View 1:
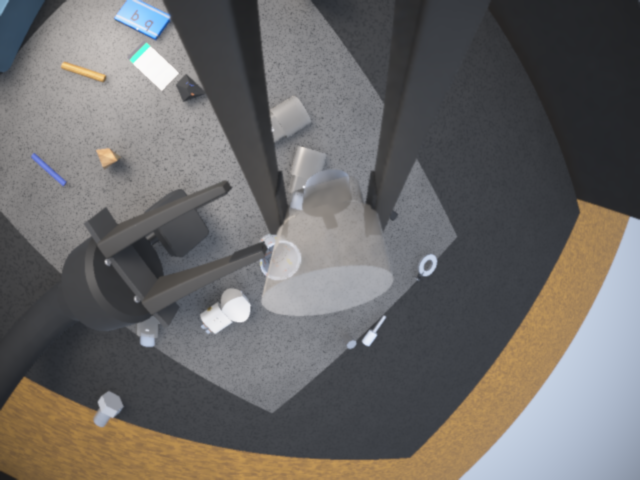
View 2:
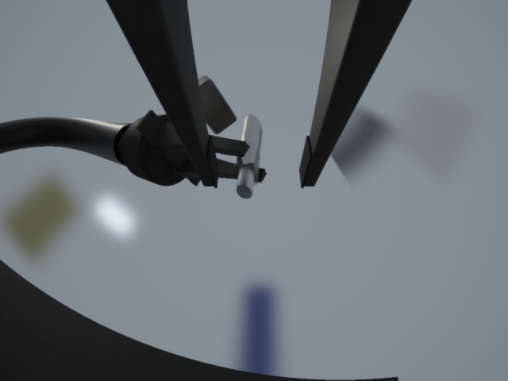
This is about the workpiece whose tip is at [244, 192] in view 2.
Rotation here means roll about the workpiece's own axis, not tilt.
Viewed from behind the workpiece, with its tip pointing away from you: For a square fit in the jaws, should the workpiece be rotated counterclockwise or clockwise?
clockwise
